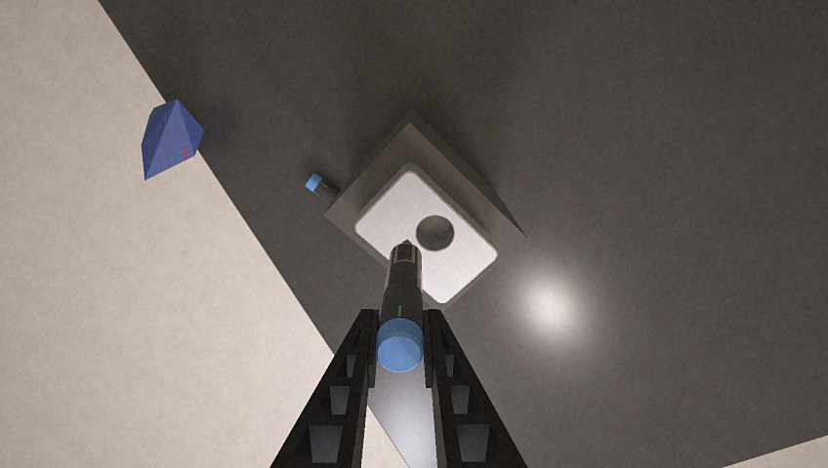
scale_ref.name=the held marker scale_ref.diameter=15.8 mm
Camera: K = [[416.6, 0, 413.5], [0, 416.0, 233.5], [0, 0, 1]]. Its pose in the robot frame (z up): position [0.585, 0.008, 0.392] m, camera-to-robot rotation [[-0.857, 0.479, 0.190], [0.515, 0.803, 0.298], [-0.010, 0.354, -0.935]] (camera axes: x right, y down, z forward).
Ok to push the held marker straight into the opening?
No. Shift the held marker 16.4 mm to the right and 7.9 mm away from the viewer. Then slide it straight in.
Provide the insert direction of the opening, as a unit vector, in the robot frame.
[0.00, 0.00, -1.00]
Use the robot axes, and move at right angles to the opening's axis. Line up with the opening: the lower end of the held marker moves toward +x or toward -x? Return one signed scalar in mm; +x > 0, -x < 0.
-10.3
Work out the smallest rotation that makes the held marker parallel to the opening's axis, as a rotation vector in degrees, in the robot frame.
[0, 0, 0]
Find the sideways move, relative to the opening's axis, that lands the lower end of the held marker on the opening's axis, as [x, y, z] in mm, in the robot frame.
[-10.3, 15.0, 0.0]
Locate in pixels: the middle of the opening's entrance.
(435, 233)
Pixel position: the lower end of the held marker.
(407, 240)
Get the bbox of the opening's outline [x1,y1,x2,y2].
[416, 215, 453, 250]
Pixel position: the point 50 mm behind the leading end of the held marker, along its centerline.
(404, 282)
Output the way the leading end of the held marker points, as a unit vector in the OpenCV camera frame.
[0.01, -0.35, 0.94]
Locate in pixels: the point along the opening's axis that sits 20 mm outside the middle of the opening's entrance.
(436, 245)
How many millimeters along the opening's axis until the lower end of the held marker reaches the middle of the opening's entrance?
30.2 mm
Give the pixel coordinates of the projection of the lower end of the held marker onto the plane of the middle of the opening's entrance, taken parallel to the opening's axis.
(408, 222)
